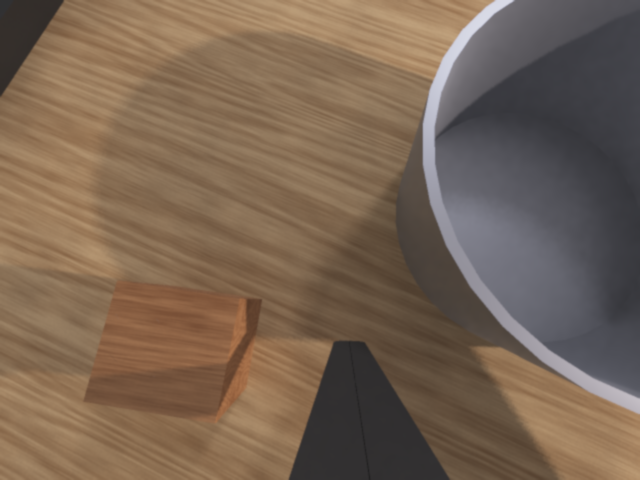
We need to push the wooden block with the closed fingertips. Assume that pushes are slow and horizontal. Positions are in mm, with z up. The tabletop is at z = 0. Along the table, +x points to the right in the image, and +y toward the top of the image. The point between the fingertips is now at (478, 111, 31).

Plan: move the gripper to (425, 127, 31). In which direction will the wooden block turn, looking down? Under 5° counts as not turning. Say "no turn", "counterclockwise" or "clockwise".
counterclockwise

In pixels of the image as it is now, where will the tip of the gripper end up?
(211, 304)

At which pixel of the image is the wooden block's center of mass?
(189, 340)
